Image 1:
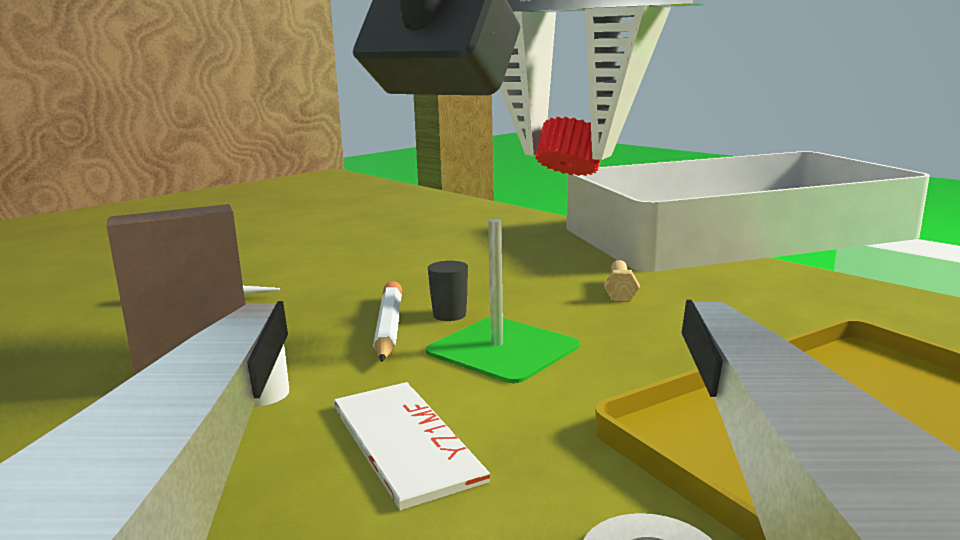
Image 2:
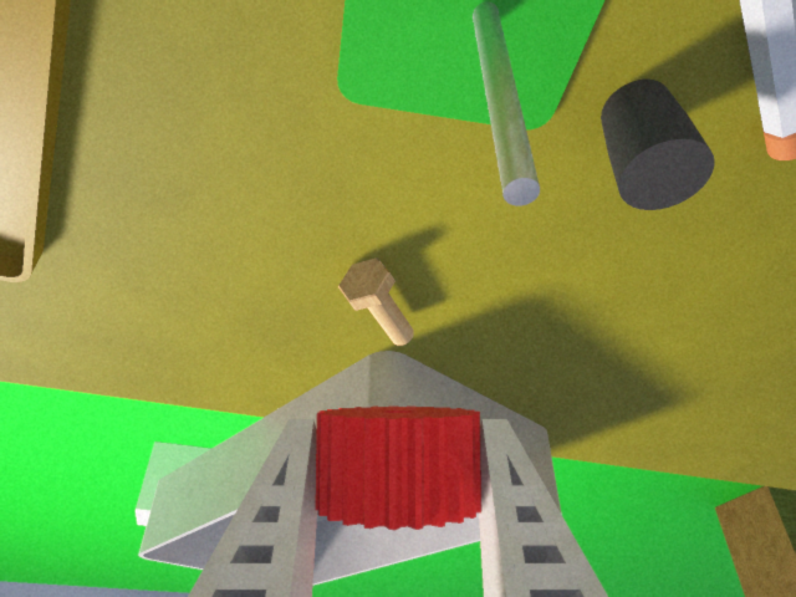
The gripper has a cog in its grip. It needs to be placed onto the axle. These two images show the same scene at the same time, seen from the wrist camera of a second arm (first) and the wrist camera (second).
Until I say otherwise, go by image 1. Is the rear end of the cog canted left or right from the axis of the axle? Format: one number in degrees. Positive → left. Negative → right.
-13

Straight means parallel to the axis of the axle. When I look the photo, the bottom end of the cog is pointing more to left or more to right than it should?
left

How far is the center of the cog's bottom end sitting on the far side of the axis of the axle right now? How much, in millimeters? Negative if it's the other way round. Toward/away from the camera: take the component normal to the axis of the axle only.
23

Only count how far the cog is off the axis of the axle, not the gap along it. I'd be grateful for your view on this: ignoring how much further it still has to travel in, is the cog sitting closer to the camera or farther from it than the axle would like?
farther

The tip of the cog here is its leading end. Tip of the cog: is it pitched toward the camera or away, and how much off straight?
Toward, 29°
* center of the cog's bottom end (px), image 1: (566, 164)
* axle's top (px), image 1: (494, 220)
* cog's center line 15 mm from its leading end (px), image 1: (573, 135)
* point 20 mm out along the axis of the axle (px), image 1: (493, 177)
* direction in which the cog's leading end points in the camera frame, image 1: [-0.24, 0.96, -0.17]
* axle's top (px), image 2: (521, 192)
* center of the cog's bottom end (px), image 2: (398, 411)
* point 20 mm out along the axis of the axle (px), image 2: (540, 285)
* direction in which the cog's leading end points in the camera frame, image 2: [0.00, -0.99, 0.12]
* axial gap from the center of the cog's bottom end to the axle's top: 22 mm
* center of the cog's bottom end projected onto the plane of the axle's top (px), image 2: (398, 319)
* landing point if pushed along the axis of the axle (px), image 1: (565, 208)

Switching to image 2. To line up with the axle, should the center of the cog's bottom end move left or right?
right

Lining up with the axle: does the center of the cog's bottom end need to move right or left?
right
